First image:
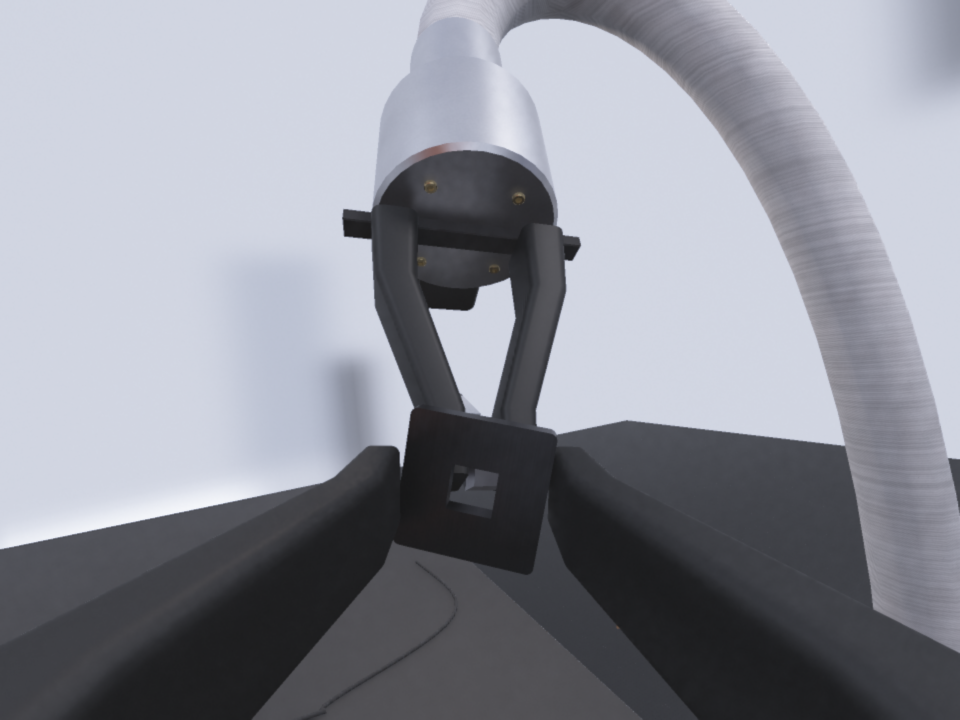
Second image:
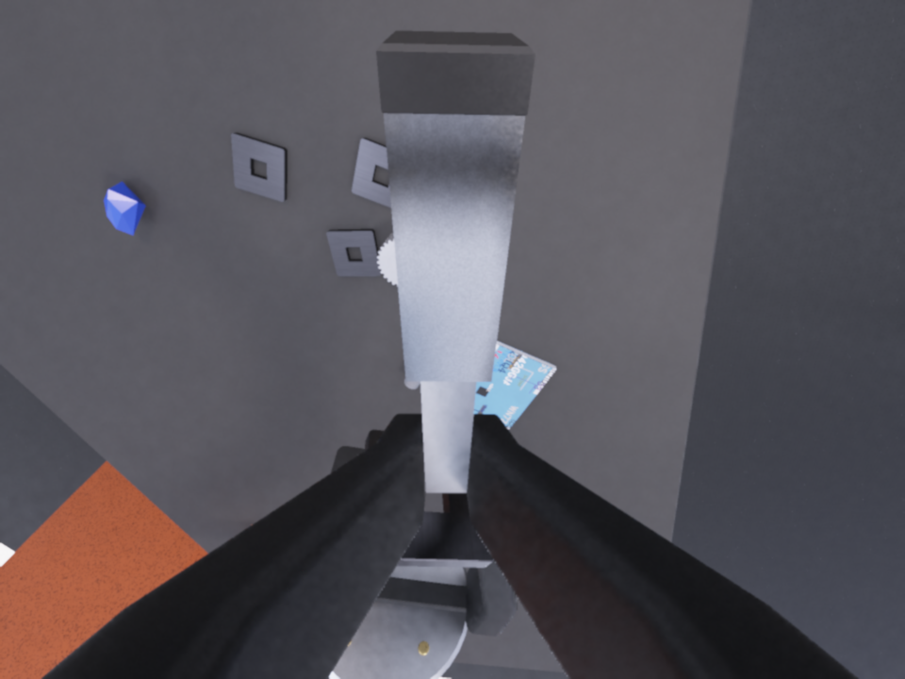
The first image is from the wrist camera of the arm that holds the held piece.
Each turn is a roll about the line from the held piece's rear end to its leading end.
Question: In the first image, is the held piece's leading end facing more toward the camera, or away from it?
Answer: away
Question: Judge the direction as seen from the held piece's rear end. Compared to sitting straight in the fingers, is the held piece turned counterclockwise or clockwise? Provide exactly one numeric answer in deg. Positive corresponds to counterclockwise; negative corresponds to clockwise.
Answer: -9
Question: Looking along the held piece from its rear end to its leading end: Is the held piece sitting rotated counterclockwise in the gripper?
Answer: no
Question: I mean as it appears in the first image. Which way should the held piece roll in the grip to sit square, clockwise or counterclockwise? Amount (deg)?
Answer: 9° counterclockwise
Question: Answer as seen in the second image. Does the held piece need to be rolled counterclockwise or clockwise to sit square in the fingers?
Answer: clockwise
